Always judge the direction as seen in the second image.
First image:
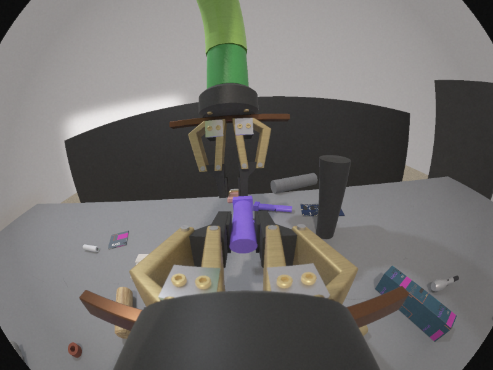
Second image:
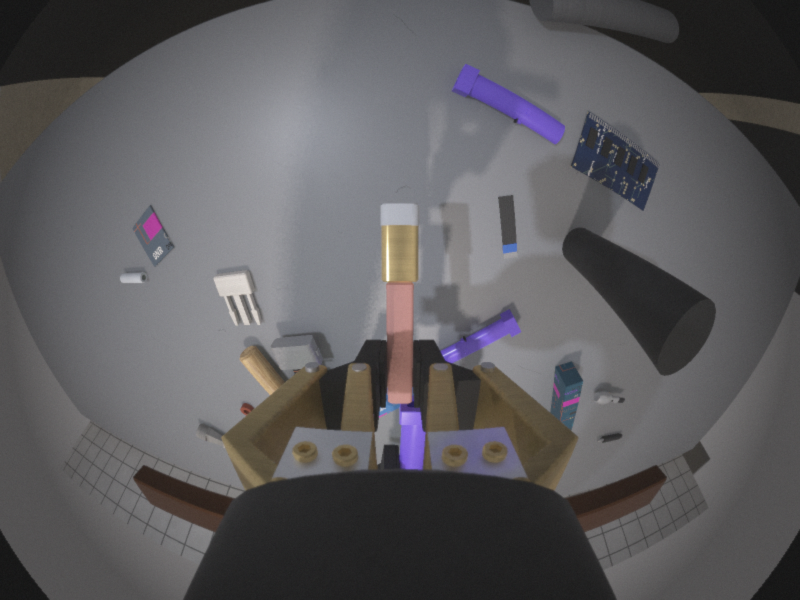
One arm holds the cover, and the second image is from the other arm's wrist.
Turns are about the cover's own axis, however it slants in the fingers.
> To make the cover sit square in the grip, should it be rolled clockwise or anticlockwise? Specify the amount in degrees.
3° anticlockwise
